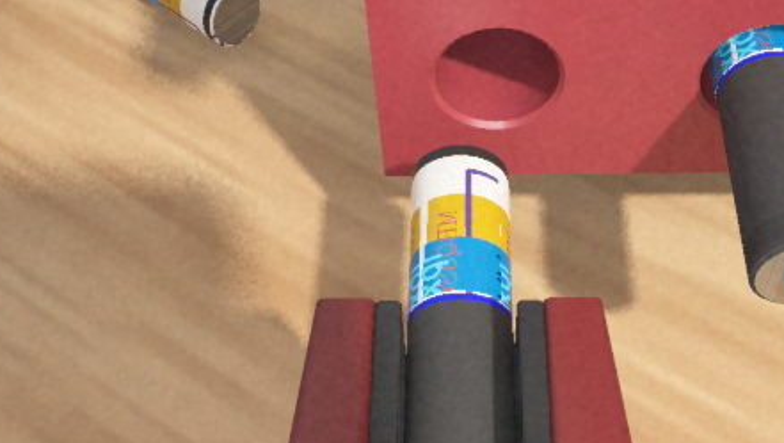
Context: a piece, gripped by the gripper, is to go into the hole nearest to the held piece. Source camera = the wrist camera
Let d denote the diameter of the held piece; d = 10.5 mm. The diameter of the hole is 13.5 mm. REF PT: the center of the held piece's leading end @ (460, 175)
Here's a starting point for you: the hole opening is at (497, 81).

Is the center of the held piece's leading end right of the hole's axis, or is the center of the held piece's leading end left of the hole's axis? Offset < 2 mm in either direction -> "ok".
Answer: Left

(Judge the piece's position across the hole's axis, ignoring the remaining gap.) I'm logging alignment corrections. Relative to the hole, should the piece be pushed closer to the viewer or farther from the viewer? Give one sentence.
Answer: It should be pushed closer to the viewer.
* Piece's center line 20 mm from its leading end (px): (460, 328)
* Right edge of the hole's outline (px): (559, 80)
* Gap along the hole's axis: 7.3 mm
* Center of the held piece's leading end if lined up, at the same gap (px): (498, 131)
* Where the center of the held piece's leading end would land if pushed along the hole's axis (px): (460, 126)
